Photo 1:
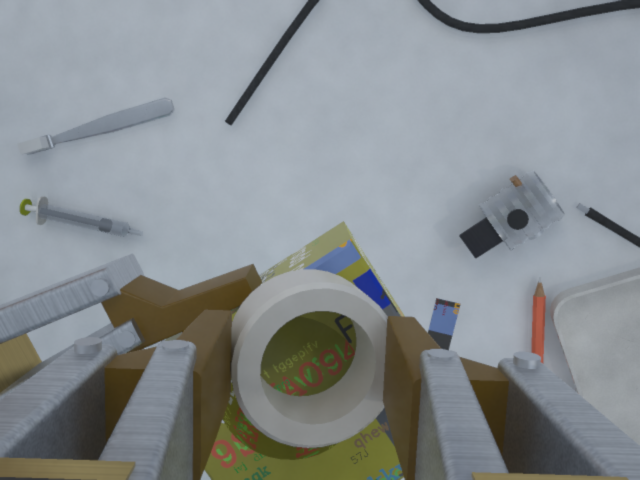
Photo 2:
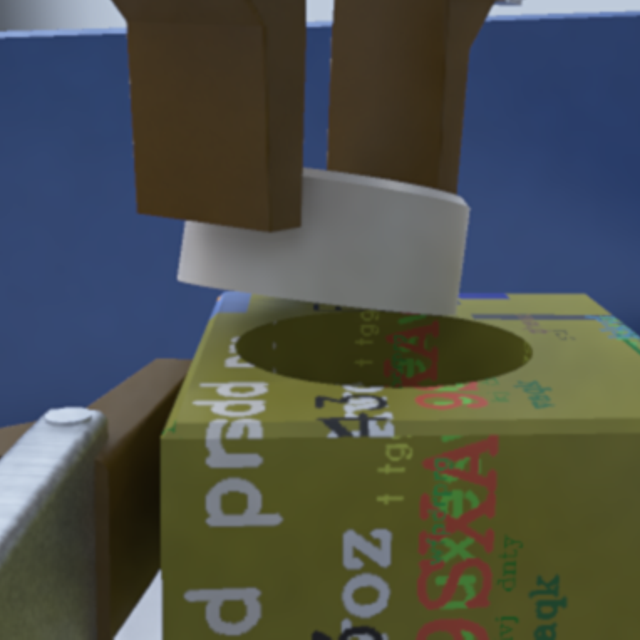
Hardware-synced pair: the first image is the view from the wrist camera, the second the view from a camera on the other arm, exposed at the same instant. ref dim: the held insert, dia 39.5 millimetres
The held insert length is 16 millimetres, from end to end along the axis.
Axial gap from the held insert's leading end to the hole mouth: 4.2 mm
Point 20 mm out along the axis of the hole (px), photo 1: (286, 422)
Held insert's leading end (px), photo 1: (305, 345)
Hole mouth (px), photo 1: (290, 389)
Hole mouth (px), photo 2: (385, 344)
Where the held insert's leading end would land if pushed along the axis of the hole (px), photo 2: (318, 325)
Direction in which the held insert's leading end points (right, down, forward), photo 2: [-0.13, 0.99, -0.04]
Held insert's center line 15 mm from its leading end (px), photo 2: (333, 192)
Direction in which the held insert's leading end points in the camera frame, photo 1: [-0.21, -0.14, 0.97]
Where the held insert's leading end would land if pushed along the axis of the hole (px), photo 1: (305, 340)
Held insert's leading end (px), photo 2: (319, 296)

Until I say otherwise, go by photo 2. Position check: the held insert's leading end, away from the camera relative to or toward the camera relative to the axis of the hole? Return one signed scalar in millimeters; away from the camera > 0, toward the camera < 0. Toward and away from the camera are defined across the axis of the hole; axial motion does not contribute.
+10.2

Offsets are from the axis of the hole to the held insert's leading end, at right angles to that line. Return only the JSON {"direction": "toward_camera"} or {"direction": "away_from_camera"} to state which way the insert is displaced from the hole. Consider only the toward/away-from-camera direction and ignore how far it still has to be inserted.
{"direction": "away_from_camera"}
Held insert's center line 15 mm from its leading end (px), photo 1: (317, 366)

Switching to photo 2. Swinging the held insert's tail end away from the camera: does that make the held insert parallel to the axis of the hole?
No

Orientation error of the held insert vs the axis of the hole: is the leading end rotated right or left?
Left

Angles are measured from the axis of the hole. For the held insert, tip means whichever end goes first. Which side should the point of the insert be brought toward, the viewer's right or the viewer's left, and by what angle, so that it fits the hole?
The viewer's right, 6°
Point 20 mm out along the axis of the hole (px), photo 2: (389, 196)
